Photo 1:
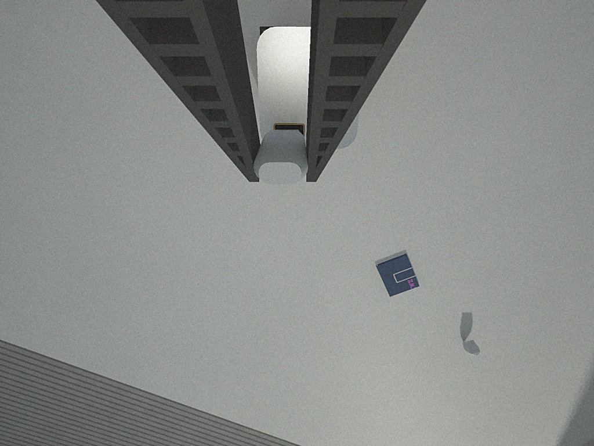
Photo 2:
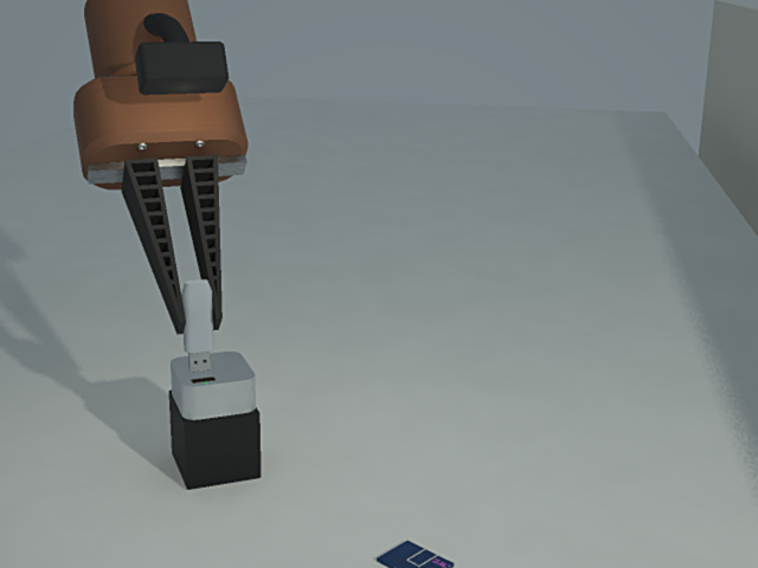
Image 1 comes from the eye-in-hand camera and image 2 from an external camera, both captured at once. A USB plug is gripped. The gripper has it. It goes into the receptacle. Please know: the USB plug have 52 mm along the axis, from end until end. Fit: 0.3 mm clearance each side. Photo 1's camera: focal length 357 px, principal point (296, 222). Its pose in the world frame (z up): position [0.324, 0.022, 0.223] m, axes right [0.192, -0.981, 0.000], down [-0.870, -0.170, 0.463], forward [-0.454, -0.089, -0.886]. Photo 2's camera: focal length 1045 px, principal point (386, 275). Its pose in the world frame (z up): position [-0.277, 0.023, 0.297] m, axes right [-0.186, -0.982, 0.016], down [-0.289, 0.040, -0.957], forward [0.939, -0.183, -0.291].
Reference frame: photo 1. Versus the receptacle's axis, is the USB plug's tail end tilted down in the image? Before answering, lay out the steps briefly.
Tip at (284, 135)
50 mm back along its center line: (280, 171)
If it were straight, that would be at (279, 175)
The difference has a component of 4.5 px up in the image
At about 3.16 px/mm, that's 4.5 / 3.16 = 1.4 mm
Its tail end leans asin(1.4 / 50) = 2° that way, so its tip points down in the image
Final answer: No
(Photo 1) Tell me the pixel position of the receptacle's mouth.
(289, 130)
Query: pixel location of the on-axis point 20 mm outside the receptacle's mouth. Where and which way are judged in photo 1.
(288, 142)
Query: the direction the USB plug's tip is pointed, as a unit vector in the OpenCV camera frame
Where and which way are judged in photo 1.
[0.00, -0.44, 0.90]
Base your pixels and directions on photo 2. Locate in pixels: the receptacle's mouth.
(203, 380)
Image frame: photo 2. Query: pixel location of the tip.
(199, 369)
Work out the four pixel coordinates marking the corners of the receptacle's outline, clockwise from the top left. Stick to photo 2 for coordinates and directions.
(191, 379), (213, 377), (215, 380), (193, 383)
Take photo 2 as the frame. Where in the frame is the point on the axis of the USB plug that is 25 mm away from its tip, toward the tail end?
(198, 328)
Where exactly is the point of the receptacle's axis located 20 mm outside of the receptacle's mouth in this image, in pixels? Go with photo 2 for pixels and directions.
(202, 347)
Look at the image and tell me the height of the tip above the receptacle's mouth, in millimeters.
6.6
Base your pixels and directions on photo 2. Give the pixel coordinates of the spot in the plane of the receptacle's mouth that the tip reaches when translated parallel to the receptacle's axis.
(200, 380)
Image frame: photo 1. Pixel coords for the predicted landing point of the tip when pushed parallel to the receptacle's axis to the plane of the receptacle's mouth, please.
(285, 131)
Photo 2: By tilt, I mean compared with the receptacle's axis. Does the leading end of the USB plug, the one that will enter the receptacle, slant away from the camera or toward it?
toward
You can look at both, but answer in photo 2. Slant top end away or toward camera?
toward
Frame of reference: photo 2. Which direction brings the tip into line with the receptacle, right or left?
Right
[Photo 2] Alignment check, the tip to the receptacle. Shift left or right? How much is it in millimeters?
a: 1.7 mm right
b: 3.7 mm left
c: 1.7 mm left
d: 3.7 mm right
a
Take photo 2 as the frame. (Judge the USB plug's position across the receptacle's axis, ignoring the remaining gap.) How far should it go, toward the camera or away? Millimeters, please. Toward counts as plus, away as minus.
-0.8 mm
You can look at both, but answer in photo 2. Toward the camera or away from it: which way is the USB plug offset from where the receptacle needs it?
Toward
